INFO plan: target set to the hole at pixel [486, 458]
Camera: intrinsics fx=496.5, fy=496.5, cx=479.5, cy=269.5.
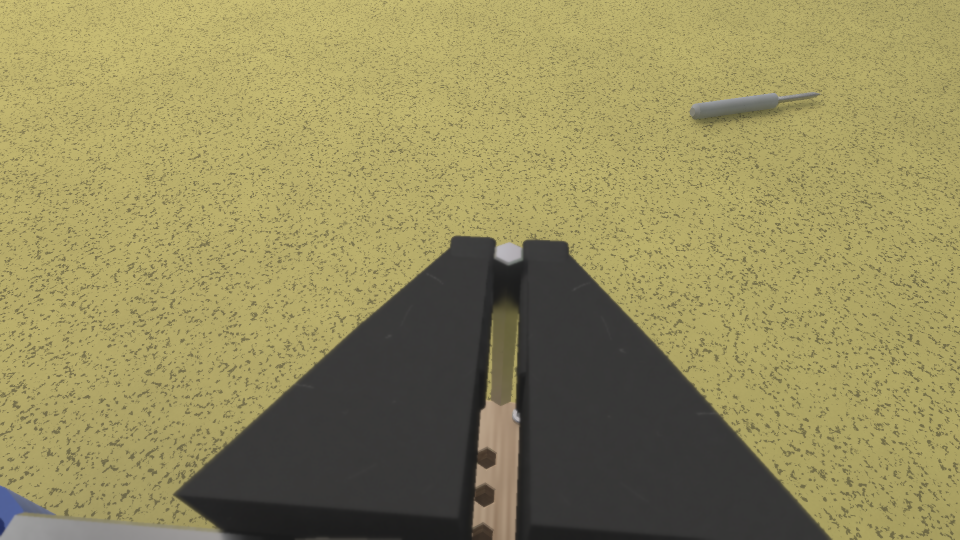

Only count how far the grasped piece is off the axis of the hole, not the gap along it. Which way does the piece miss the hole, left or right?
right
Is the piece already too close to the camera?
No
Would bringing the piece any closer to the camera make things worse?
No
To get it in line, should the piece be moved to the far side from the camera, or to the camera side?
To the camera side, 7 mm.
